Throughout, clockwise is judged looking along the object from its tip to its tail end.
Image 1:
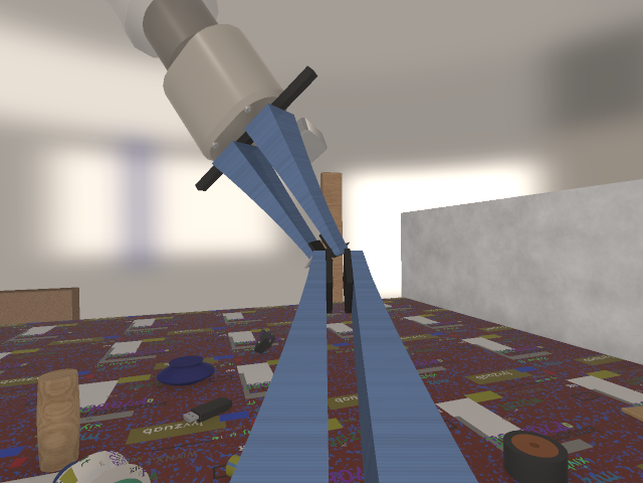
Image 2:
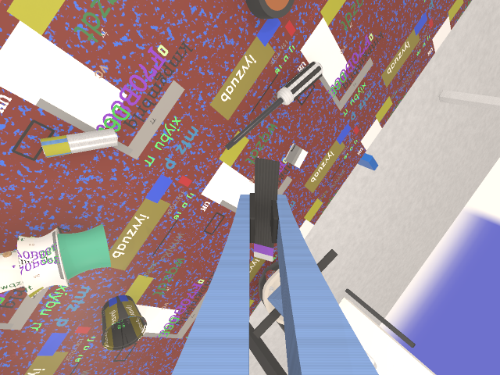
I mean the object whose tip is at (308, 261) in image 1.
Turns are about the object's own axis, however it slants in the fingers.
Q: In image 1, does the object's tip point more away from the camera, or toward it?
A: toward

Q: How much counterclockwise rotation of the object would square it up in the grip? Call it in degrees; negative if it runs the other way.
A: -20

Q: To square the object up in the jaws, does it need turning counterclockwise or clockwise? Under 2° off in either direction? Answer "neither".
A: clockwise
